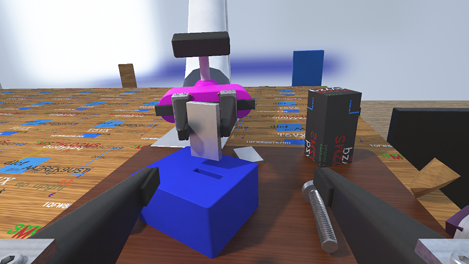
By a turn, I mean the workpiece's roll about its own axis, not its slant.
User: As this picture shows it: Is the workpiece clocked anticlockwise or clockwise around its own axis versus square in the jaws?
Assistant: Clockwise
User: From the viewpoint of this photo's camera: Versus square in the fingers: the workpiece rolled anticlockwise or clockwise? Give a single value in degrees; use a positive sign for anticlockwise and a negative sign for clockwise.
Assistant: -31.2
